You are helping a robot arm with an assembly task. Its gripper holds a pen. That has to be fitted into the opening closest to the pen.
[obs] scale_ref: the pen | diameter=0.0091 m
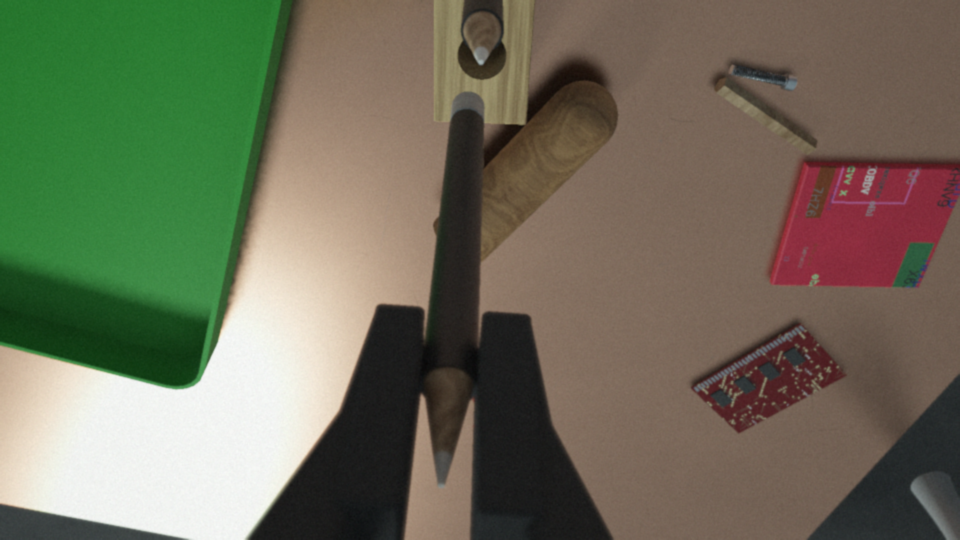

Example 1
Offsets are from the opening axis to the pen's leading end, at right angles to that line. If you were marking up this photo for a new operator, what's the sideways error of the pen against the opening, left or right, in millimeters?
Left, 3.3 mm

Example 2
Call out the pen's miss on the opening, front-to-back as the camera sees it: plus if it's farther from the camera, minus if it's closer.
-1.0 mm
